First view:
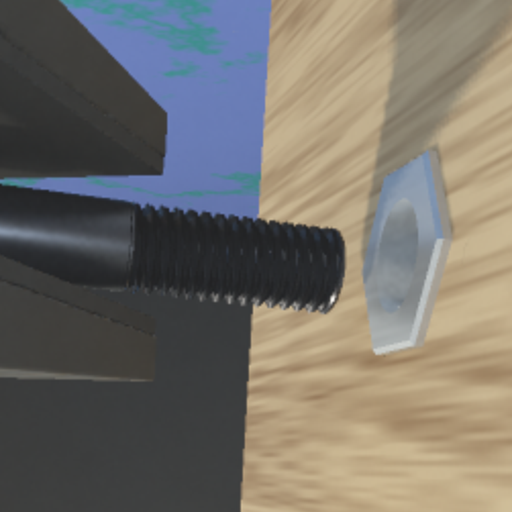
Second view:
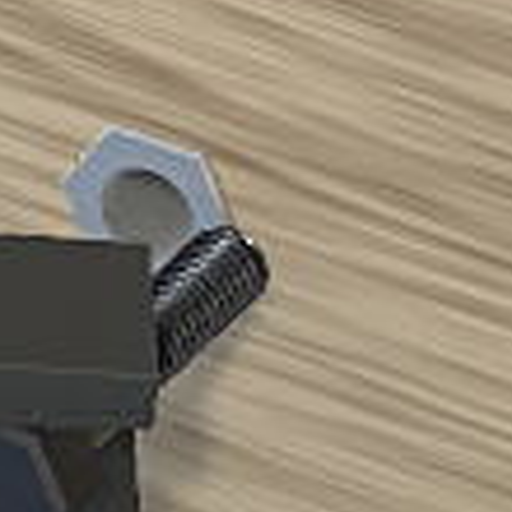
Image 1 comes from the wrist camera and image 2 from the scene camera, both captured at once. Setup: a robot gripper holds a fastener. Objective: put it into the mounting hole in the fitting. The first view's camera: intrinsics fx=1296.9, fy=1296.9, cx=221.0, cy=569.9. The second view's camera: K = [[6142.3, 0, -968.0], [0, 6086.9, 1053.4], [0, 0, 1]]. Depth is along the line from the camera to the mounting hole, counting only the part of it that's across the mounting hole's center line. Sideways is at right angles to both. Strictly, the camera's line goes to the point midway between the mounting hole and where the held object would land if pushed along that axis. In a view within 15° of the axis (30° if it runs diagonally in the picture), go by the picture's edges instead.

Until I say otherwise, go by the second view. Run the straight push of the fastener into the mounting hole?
Not yet. Shift the fastener 8.3 mm toward the top of the picture and 5.4 mm to the far side. Then guide it straight in.
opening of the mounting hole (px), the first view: [396, 256]
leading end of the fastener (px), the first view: [331, 271]
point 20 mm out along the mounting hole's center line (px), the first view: [165, 231]
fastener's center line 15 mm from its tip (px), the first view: [172, 252]
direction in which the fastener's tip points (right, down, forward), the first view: [0.96, 0.05, 0.26]
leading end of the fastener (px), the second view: [231, 262]
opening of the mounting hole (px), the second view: [147, 214]
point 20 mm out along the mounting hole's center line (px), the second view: [32, 322]
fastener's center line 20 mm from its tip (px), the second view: [112, 372]
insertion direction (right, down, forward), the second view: [0.60, -0.55, 0.58]
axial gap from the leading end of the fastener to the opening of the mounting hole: 2.5 mm
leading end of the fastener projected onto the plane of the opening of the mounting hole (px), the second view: [245, 248]
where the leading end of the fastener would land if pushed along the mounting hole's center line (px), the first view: [357, 274]
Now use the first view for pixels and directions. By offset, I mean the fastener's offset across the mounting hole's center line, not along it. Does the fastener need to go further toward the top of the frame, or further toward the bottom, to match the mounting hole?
Further toward the top
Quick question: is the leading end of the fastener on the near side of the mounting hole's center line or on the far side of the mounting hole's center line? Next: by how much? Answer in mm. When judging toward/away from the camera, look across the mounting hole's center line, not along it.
9.7 mm to the far side
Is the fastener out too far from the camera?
Yes
